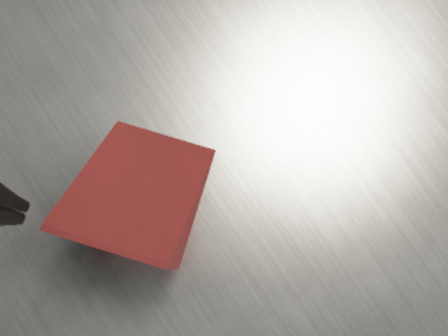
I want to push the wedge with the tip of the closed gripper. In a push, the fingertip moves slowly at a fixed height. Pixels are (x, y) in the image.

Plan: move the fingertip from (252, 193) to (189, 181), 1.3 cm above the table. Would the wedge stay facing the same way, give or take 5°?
No.
